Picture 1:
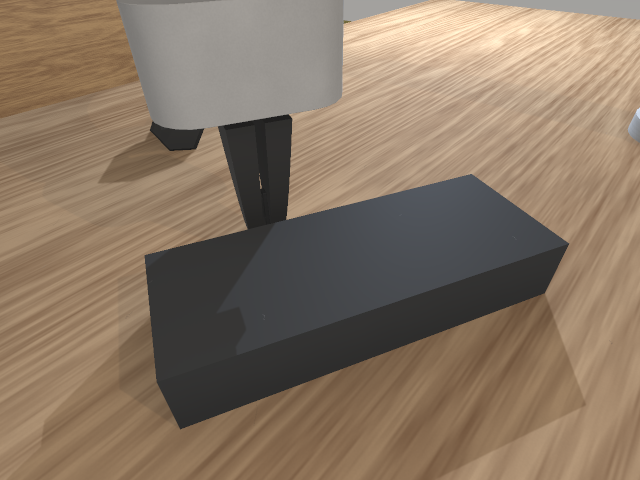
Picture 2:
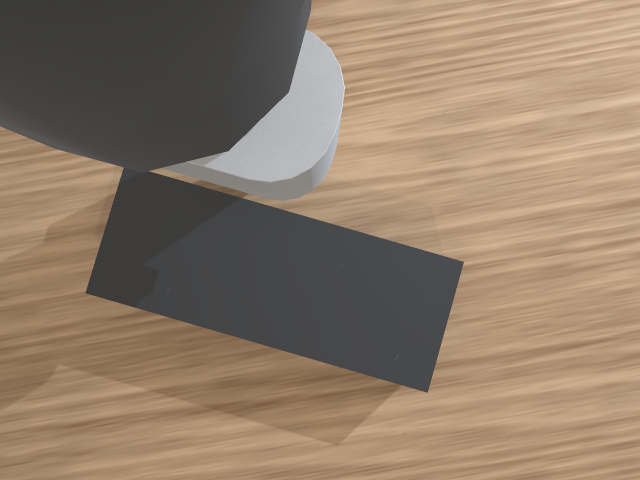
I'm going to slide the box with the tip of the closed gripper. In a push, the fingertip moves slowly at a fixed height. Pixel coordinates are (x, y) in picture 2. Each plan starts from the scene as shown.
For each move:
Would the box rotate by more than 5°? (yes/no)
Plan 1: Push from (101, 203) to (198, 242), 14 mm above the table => no
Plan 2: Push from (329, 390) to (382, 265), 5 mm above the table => yes
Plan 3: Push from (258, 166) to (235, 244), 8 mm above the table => yes
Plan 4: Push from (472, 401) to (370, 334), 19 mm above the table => no
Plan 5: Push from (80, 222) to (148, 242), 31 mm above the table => no
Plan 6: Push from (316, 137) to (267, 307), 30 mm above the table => no
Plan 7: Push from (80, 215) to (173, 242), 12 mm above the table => no
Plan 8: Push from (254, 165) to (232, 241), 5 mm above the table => yes
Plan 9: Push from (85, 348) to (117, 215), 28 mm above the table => yes
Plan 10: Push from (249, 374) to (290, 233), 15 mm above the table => no
